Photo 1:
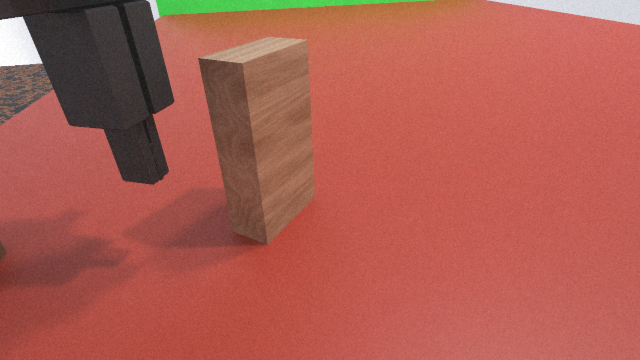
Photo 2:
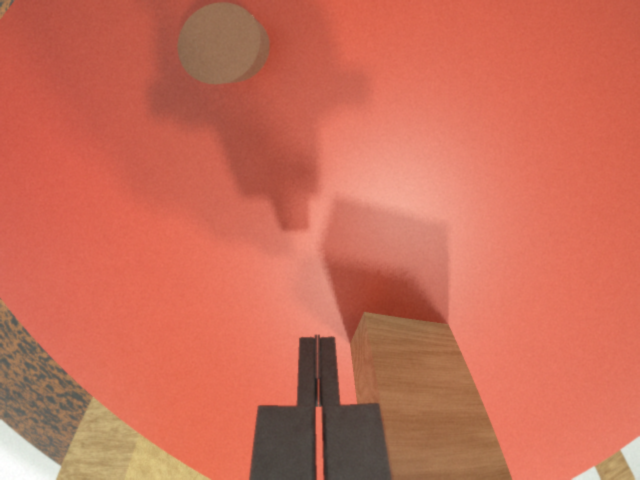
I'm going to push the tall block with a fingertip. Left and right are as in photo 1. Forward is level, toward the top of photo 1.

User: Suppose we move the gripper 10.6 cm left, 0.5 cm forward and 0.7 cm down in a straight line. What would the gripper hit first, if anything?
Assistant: Nothing
